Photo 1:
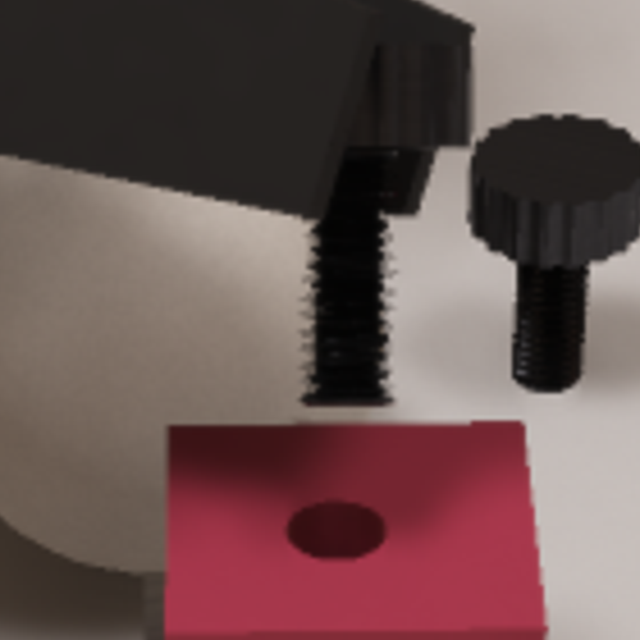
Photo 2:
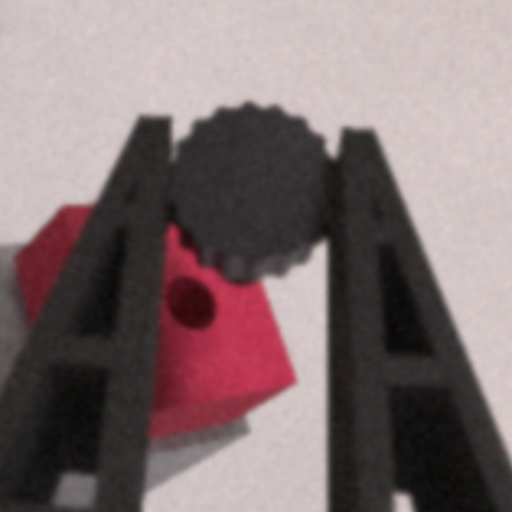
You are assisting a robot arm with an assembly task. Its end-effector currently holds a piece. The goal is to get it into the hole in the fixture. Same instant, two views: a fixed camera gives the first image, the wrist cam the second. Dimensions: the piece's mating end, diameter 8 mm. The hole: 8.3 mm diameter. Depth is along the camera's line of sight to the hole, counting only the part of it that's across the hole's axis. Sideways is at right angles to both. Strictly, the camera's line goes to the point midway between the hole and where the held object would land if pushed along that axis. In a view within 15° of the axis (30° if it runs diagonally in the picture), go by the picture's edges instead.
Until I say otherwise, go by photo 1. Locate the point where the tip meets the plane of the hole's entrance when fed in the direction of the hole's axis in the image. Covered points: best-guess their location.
[344, 535]
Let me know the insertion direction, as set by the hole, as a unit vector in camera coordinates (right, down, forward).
[0.04, 0.74, 0.67]
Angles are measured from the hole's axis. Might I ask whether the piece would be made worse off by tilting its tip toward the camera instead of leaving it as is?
Yes
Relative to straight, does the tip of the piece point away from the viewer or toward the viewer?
toward
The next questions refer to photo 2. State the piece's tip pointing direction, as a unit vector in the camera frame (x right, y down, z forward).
[-0.03, 0.40, 0.92]
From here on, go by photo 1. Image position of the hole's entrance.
[336, 530]
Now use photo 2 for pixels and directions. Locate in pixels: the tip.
[242, 259]
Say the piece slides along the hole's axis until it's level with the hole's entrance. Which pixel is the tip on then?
[193, 297]
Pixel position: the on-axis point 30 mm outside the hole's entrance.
[315, 205]
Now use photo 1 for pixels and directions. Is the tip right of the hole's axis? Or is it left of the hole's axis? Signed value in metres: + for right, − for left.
+0.001
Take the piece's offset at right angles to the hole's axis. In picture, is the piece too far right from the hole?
Yes
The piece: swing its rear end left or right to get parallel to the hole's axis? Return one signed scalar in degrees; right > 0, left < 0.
+0.8
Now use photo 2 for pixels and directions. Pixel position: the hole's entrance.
[191, 302]
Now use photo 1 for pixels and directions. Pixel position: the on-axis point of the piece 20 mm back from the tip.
[349, 148]
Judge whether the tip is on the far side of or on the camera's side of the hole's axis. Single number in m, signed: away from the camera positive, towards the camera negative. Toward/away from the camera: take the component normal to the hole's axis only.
-0.001
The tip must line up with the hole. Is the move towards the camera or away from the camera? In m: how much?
Away, 0.001 m
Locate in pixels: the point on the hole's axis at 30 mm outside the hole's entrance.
[342, 213]
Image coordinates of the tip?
[347, 404]
